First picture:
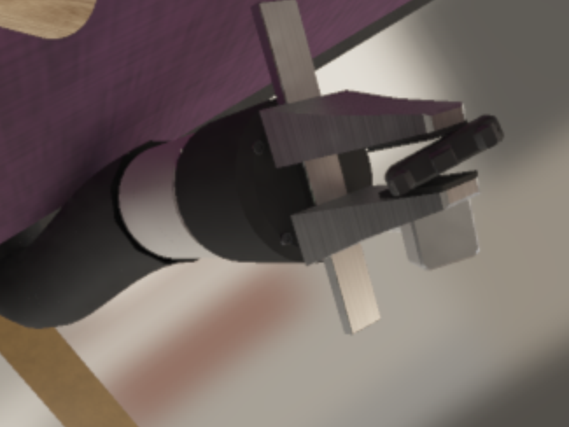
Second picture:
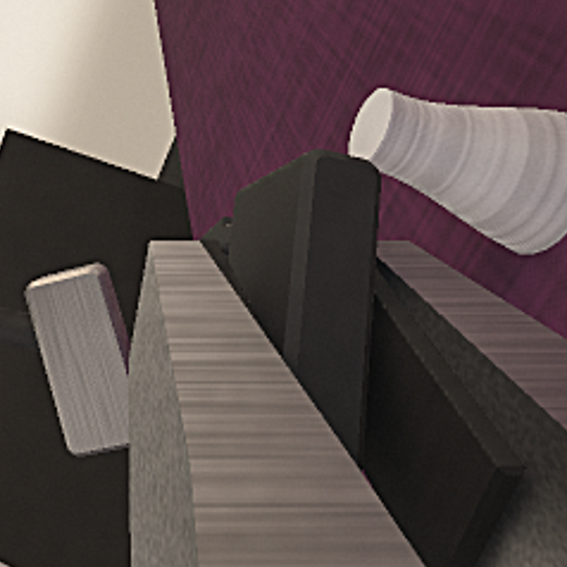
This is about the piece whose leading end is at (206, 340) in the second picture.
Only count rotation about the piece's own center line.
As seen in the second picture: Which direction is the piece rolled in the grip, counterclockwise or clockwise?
Clockwise
